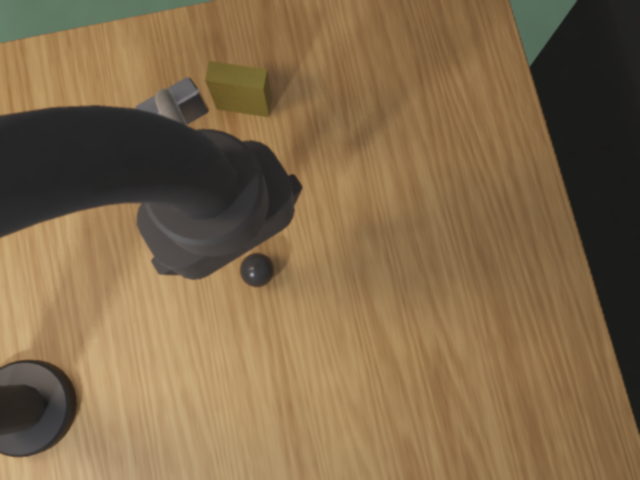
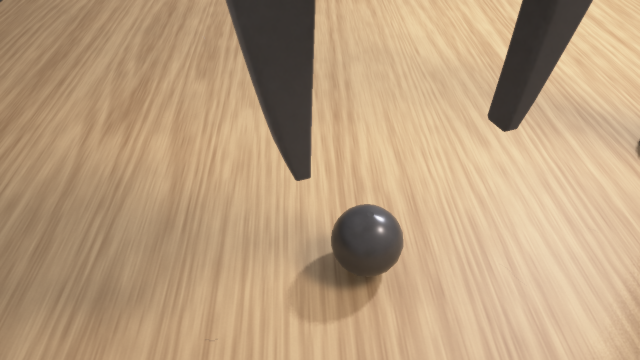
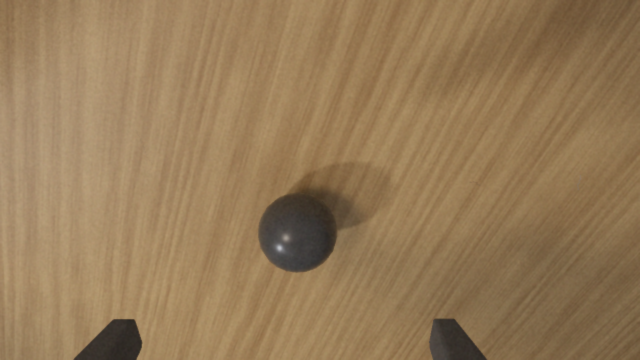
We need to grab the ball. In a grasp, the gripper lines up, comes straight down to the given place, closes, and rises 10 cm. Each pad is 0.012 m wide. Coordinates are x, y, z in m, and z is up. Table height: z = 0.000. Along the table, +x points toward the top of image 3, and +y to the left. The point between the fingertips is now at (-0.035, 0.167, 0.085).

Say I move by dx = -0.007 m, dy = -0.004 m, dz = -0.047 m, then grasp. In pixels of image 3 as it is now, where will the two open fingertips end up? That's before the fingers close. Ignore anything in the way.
(201, 241) and (411, 241)

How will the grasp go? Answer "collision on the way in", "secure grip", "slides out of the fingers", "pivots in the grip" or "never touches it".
never touches it
